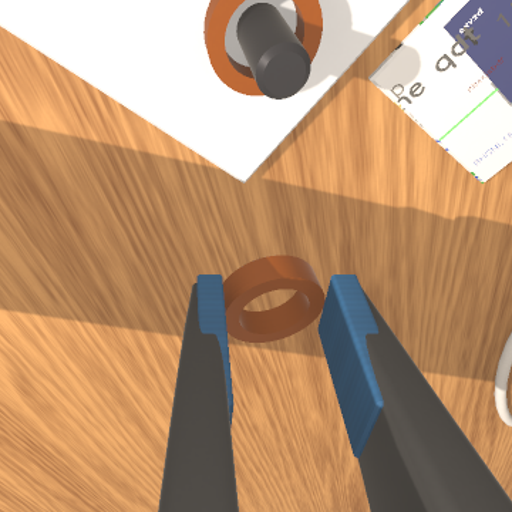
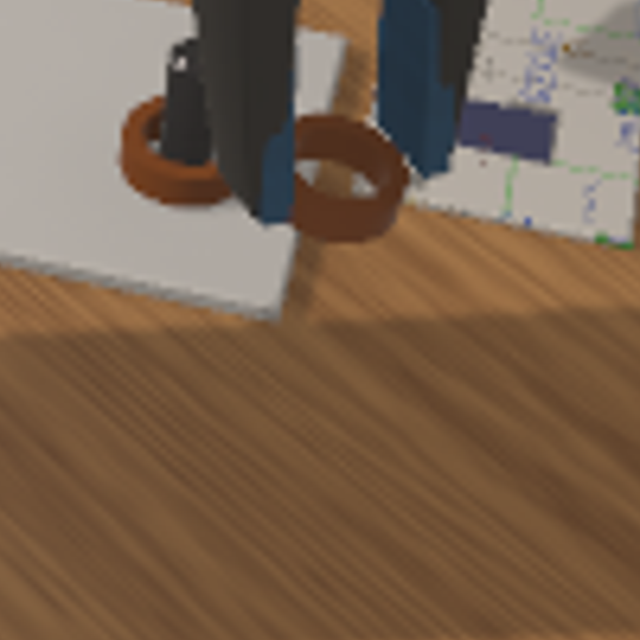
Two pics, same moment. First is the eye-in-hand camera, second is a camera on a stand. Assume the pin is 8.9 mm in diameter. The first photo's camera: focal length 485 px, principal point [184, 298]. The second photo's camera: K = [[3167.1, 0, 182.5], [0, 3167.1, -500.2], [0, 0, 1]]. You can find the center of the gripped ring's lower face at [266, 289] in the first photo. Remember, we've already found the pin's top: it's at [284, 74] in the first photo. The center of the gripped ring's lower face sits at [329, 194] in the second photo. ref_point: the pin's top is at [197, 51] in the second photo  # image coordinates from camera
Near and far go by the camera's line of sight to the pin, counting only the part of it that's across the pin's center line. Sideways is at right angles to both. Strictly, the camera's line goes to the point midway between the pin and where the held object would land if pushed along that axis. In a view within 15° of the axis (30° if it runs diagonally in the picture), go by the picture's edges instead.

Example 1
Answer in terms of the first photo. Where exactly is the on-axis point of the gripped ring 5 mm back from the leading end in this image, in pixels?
[272, 307]

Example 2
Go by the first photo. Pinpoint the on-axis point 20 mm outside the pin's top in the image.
[317, 133]

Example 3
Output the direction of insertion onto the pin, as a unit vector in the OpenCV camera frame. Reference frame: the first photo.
[-0.07, -0.71, 0.70]

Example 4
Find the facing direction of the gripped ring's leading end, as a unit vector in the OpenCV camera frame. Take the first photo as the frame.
[-0.16, -0.76, 0.63]

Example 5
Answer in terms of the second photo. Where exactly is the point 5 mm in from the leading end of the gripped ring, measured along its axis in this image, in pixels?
[337, 169]

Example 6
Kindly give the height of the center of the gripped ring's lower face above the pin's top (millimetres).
5

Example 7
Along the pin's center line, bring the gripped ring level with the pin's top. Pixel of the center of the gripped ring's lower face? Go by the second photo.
[325, 220]

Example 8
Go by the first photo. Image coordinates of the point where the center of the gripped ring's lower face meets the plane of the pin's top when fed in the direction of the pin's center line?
[261, 273]

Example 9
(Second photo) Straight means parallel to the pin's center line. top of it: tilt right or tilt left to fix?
left

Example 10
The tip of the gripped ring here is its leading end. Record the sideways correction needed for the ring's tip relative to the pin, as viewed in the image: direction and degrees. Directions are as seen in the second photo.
Right, 7°

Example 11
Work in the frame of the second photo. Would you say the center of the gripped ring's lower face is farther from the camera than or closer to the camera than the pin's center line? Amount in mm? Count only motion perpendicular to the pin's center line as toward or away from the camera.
36 mm closer

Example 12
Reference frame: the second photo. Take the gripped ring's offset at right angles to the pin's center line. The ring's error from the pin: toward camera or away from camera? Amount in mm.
Toward camera, 36 mm.
